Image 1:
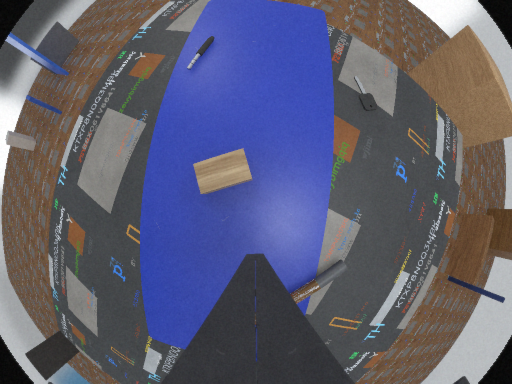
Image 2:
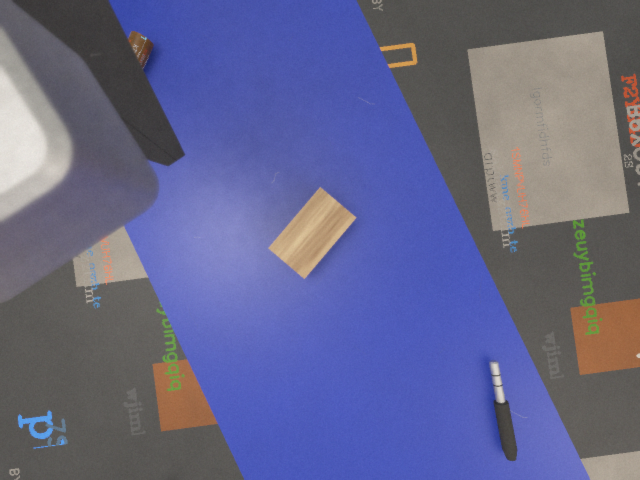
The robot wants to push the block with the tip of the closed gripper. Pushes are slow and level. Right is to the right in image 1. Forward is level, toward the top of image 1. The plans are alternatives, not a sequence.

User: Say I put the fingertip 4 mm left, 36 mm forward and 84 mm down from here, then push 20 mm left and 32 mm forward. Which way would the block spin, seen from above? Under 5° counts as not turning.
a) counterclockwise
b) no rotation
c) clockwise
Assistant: a

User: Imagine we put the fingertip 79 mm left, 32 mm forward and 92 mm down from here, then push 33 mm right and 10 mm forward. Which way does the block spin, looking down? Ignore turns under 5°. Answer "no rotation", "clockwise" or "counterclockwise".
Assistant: counterclockwise

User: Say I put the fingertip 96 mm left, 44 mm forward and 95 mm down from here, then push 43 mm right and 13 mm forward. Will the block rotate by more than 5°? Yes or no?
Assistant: No

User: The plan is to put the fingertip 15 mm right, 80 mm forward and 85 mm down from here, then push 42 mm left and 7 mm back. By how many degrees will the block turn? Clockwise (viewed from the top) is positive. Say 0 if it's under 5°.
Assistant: -10

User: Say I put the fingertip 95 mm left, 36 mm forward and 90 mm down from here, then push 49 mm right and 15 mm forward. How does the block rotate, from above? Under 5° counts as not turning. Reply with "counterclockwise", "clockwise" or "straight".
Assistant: counterclockwise

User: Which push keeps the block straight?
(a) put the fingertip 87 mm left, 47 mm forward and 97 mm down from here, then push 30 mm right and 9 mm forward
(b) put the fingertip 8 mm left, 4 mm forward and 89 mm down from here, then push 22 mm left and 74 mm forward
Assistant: (a)

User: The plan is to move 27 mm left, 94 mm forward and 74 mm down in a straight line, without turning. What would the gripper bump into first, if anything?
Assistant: Nothing

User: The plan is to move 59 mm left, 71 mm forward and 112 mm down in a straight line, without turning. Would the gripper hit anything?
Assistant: Yes
